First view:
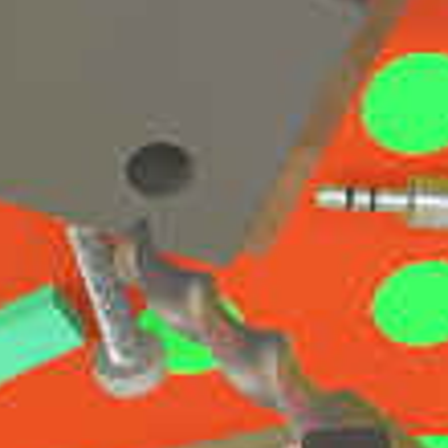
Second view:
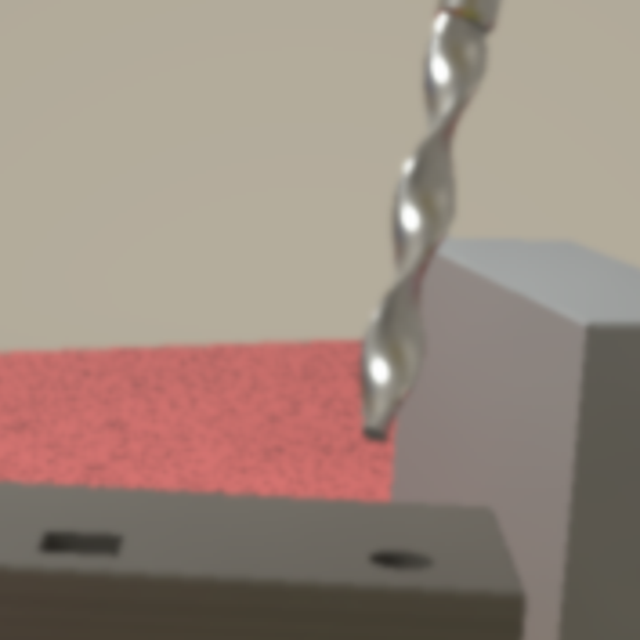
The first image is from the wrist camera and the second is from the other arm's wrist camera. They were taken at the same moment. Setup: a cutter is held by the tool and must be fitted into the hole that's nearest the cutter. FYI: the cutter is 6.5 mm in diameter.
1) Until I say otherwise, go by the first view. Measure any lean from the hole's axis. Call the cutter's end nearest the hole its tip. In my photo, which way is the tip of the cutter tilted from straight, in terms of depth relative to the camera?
Away from the camera
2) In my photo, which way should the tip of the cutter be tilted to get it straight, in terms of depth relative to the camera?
Toward the camera
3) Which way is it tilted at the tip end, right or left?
left
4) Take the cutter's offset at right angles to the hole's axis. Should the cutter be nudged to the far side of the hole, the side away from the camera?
Yes
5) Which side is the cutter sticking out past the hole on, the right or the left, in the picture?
left
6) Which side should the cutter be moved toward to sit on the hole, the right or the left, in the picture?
right
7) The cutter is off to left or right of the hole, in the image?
Left
